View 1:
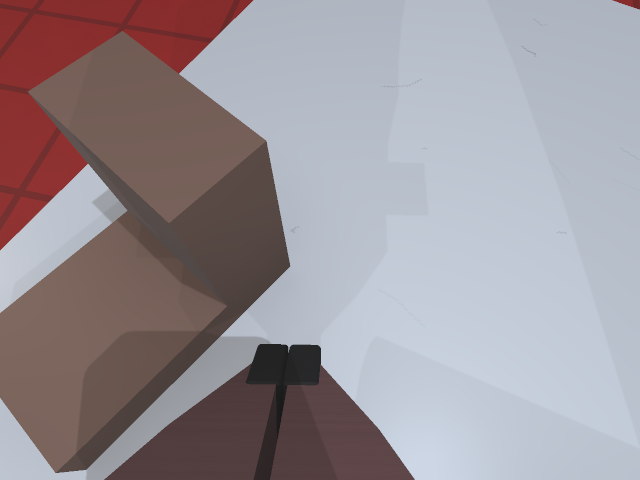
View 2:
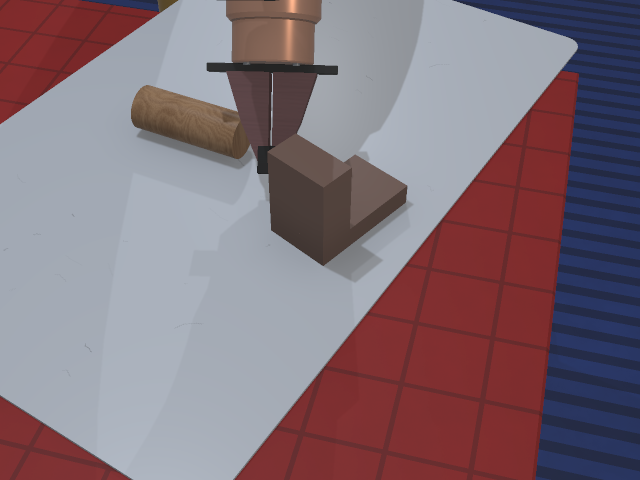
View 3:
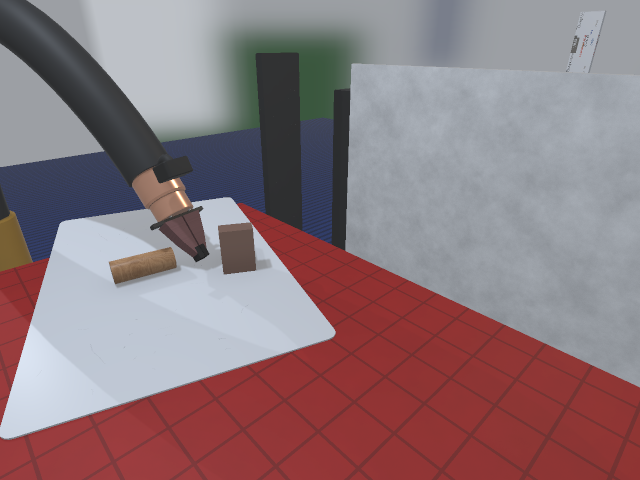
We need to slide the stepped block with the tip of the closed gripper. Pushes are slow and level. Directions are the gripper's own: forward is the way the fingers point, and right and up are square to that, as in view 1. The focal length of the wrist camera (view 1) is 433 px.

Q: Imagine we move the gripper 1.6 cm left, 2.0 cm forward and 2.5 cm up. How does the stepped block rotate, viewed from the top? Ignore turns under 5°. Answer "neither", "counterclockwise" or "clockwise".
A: counterclockwise

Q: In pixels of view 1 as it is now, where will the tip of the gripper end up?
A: [244, 268]

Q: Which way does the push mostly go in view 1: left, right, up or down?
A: up

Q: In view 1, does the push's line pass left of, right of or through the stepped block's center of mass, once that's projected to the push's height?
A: Right of it
